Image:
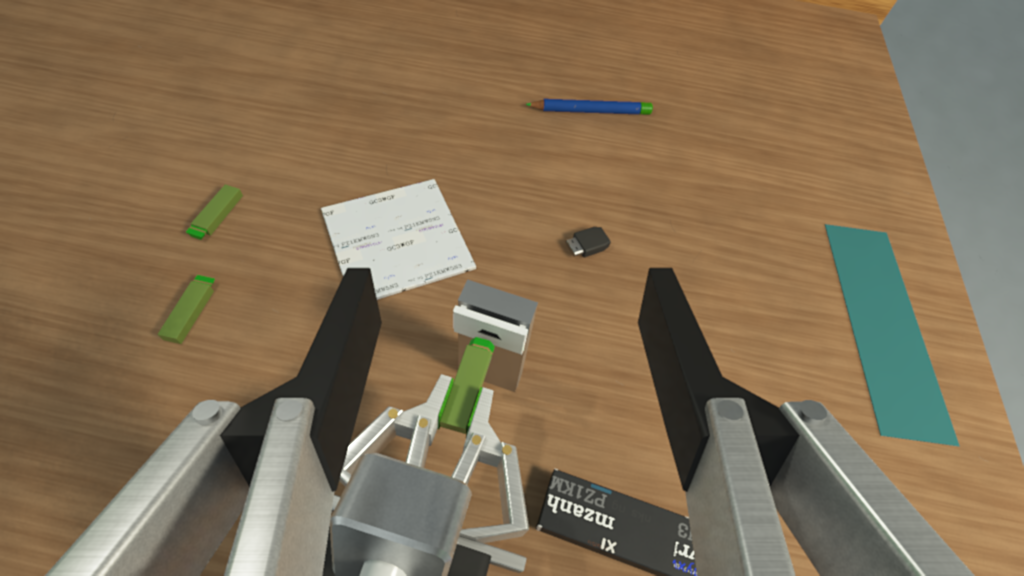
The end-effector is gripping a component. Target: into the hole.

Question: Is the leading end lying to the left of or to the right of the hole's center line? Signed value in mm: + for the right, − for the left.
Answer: -2.0
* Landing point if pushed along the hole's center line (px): (484, 336)
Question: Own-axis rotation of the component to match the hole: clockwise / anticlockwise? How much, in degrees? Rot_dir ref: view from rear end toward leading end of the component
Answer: Clockwise, 1°
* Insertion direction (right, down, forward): [0.32, -0.78, 0.53]
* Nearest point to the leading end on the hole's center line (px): (487, 338)
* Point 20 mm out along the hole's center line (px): (476, 365)
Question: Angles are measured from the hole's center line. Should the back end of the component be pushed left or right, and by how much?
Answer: Left, 3°
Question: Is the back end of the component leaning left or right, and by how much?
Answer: Right, 3°
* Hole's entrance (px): (489, 333)
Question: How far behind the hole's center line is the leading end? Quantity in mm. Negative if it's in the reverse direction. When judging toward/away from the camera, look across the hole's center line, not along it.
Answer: +4.6
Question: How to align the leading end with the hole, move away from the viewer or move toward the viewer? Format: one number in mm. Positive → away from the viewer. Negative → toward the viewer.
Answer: -4.6
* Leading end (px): (483, 340)
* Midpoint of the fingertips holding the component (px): (466, 390)
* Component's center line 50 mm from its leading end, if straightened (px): (448, 424)
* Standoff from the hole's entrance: 3.0 mm
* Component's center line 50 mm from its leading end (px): (453, 426)
